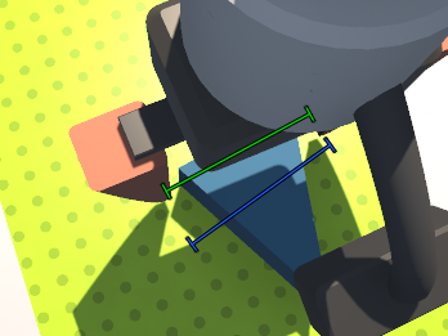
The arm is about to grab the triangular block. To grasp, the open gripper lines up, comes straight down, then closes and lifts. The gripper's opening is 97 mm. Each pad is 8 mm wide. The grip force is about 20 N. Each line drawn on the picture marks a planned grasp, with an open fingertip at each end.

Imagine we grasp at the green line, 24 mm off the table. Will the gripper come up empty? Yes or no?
No
